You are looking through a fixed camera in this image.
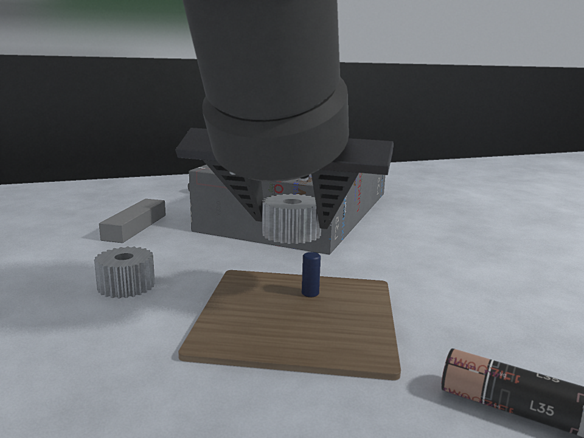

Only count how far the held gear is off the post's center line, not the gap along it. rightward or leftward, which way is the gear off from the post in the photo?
leftward

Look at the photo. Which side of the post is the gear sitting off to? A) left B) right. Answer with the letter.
A

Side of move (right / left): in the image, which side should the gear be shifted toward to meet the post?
Right

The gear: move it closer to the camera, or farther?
Closer

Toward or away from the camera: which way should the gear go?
Toward the camera

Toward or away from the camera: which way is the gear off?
Away from the camera
